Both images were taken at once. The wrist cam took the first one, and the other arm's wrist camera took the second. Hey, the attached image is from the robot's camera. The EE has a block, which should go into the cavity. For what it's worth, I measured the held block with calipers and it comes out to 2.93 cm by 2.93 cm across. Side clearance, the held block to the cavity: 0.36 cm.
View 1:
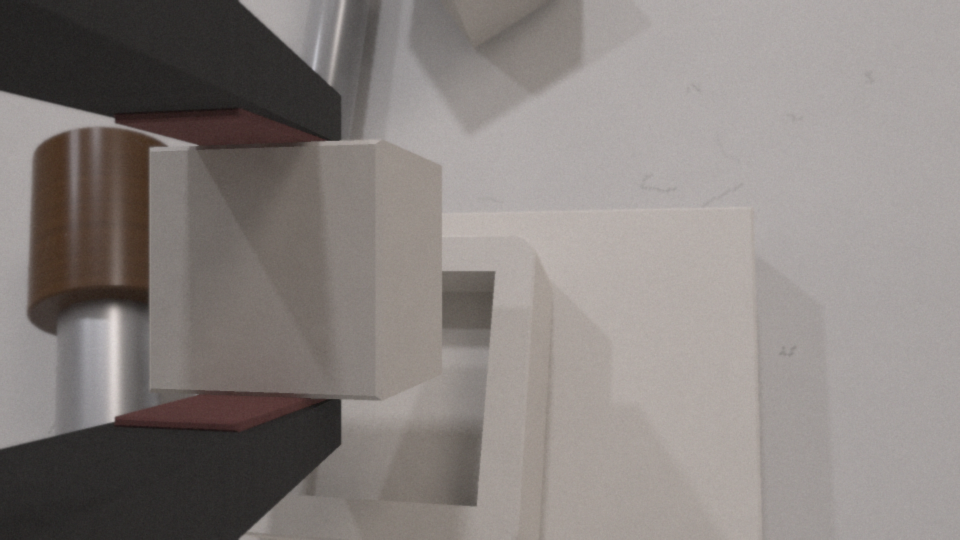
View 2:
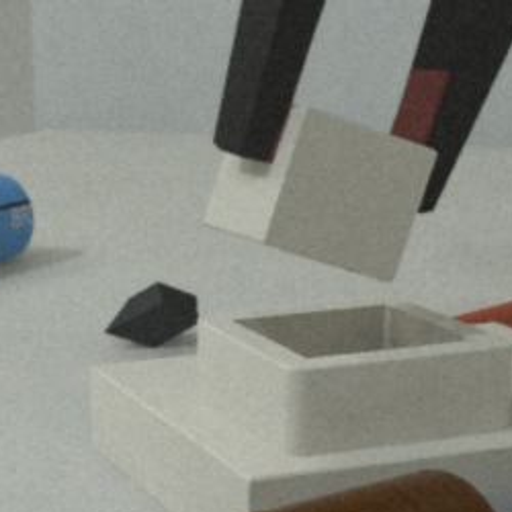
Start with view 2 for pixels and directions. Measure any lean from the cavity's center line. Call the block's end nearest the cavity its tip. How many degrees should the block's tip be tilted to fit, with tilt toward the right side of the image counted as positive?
17°
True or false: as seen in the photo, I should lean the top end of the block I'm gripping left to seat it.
True
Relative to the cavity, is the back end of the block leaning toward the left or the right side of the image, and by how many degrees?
Toward the right side, 17 degrees
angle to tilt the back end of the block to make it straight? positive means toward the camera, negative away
+11°
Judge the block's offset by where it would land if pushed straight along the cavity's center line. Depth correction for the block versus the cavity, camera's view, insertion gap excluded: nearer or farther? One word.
farther
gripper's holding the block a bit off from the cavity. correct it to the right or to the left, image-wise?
to the right
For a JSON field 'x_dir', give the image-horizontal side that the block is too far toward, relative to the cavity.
left
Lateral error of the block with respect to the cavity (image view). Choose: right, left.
Left
